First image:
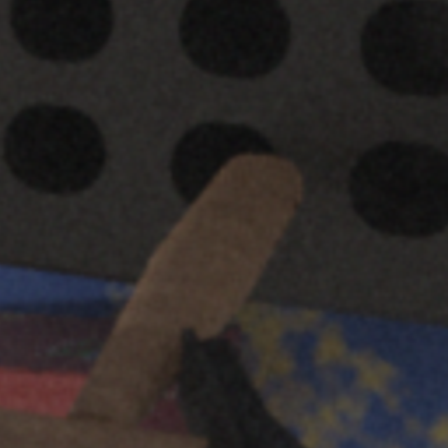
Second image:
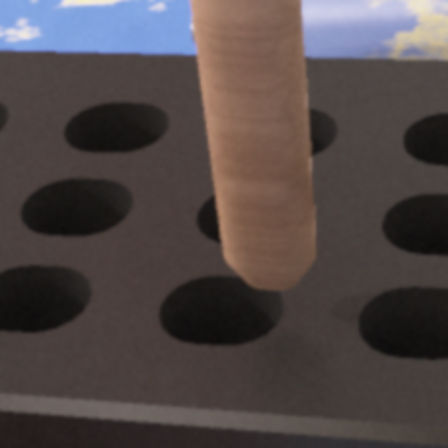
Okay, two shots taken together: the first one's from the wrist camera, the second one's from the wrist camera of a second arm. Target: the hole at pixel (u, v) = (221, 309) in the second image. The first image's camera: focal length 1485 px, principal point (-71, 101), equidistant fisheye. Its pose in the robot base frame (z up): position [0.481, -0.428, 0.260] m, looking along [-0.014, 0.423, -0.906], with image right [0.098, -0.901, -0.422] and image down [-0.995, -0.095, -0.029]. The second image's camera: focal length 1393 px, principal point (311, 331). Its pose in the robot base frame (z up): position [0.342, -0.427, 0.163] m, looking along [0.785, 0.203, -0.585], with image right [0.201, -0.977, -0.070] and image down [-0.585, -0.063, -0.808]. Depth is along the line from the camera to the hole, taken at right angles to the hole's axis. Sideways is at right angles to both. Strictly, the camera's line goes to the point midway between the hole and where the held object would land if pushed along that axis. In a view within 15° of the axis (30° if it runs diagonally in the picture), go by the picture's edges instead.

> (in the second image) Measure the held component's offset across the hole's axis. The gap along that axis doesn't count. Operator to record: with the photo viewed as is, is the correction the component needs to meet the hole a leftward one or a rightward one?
Leftward

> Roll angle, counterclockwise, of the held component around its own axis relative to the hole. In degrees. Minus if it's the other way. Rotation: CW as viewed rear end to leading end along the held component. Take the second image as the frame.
0

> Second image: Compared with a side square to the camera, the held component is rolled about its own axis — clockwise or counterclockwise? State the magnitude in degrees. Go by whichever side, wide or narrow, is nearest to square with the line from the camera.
Clockwise, 16°

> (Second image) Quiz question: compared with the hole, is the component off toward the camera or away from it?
Toward it

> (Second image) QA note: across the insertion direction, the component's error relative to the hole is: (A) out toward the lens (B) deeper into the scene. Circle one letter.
A

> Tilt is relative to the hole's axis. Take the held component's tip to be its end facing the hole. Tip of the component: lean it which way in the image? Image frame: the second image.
Right

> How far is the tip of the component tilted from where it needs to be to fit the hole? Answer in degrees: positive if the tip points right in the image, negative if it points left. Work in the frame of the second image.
-2°

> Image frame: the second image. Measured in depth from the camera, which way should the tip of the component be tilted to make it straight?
Toward the camera

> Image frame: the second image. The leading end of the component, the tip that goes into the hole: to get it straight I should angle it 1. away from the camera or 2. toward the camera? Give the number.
2

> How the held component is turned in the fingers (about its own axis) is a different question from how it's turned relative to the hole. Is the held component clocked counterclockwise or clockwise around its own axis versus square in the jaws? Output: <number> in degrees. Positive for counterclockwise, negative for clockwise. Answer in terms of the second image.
2
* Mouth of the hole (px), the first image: (225, 169)
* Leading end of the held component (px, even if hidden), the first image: (266, 178)
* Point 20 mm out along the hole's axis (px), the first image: (184, 192)
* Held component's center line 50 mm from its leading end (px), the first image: (182, 302)
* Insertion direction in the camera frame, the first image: [0.43, -0.10, 0.90]
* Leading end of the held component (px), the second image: (272, 275)
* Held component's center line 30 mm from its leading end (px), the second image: (252, 69)
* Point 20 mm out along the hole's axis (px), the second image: (196, 176)
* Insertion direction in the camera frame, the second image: [0.10, 0.73, 0.68]
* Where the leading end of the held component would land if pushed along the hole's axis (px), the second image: (277, 310)
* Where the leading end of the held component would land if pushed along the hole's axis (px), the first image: (275, 171)

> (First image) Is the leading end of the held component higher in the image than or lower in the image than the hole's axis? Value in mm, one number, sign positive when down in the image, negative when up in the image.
4

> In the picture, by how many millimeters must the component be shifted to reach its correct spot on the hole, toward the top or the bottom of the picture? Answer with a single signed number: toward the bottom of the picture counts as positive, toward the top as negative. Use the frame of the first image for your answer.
-4 mm

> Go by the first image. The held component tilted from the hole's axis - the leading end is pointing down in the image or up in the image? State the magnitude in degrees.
Up, 6°

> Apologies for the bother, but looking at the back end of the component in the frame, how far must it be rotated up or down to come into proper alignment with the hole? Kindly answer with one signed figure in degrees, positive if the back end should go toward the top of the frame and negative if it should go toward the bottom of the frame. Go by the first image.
+6°
